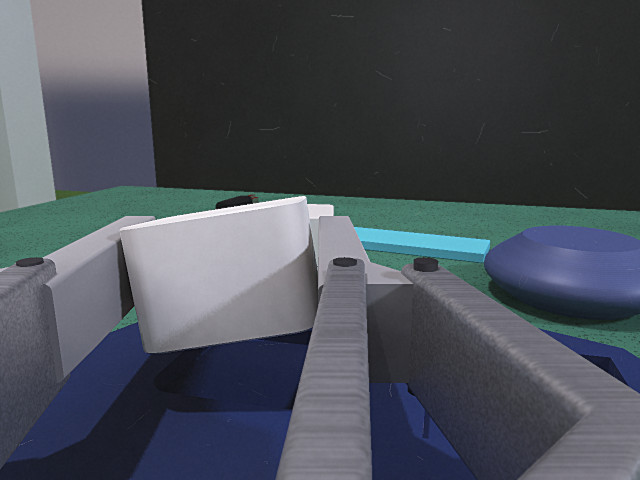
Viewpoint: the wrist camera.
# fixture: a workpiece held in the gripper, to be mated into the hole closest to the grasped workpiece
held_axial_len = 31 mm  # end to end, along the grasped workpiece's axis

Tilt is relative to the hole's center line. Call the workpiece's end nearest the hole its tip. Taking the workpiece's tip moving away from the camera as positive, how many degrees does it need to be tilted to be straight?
9°

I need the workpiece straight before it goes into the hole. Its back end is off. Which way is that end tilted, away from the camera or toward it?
Away from the camera.

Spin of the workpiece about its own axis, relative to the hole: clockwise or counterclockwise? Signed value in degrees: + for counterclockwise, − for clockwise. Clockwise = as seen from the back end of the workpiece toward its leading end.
+14

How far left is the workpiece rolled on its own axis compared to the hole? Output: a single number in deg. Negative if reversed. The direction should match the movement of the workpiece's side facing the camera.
-14

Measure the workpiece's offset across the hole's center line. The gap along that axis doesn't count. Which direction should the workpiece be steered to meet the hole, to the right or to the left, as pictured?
It should be steered to the right.

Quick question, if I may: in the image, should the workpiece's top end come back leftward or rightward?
It should come back 8° rightward.

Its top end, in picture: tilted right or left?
left

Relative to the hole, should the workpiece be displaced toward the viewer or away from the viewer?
Away from the viewer

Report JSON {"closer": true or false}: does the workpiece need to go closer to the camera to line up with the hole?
{"closer": false}
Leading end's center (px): [242, 319]
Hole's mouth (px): [255, 358]
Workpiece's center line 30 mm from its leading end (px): [224, 214]
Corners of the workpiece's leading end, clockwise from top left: [138, 357], [187, 310], [320, 290], [318, 330]
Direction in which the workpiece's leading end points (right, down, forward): [0.15, 0.98, 0.11]
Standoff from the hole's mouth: 16 mm
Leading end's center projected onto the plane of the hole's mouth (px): [244, 370]
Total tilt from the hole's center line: 12 deg
